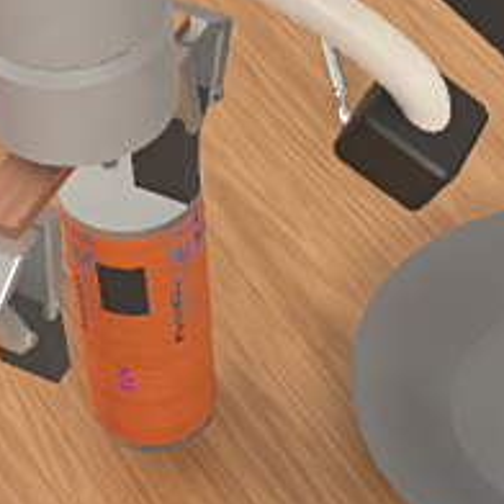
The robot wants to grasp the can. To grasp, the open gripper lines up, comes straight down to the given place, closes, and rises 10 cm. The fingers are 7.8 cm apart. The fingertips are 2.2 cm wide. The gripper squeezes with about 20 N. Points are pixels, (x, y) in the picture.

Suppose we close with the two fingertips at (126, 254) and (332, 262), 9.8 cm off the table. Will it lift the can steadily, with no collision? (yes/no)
no
